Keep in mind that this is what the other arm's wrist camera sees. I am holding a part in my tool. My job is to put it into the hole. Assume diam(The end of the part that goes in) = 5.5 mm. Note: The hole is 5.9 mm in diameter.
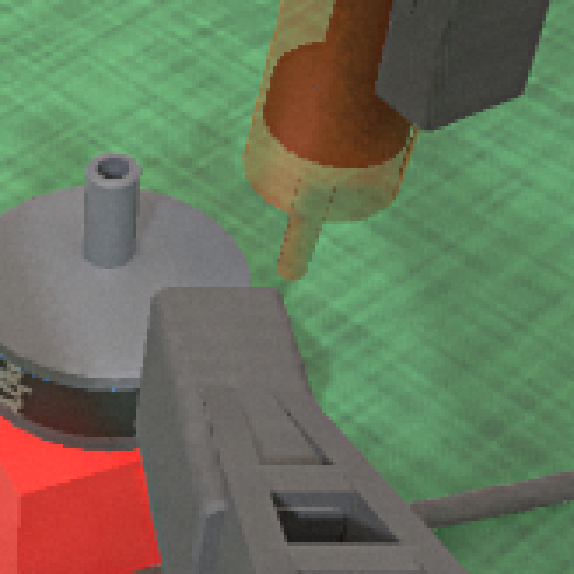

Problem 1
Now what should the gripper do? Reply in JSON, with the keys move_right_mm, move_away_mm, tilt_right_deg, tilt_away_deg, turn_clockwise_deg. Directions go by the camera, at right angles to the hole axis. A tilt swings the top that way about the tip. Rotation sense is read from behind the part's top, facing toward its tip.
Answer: {"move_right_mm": -30.1, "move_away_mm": 26.7, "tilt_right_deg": -5, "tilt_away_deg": 2, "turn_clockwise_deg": 0}

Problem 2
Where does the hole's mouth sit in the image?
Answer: [113, 168]

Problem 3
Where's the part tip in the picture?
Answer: [290, 271]

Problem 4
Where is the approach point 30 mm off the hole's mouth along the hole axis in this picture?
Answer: [123, 20]

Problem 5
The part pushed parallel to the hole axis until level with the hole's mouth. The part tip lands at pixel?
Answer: [286, 292]
